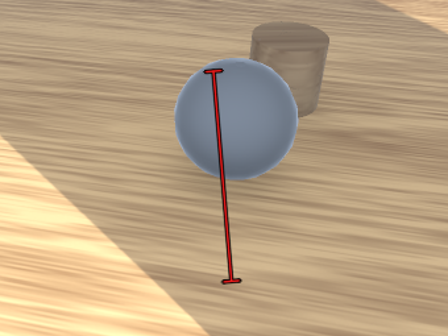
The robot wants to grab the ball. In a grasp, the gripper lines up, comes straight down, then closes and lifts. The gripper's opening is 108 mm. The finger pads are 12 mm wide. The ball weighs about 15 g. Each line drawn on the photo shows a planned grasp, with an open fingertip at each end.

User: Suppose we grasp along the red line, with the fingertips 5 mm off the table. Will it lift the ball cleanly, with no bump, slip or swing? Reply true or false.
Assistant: true
